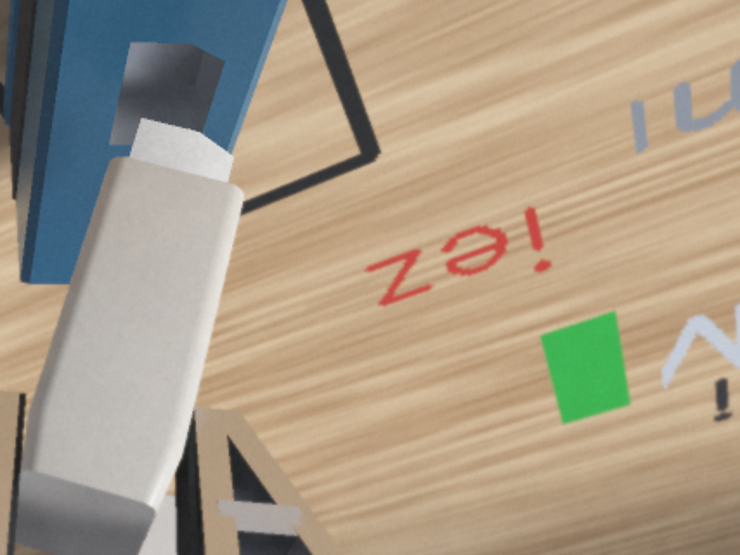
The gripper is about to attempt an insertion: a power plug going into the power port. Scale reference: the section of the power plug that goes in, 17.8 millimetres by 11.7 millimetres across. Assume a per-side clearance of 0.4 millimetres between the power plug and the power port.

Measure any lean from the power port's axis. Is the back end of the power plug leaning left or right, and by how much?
Left, 18°

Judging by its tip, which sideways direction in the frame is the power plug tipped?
Right

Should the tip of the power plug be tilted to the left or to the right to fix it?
The tip should be tilted to the left.
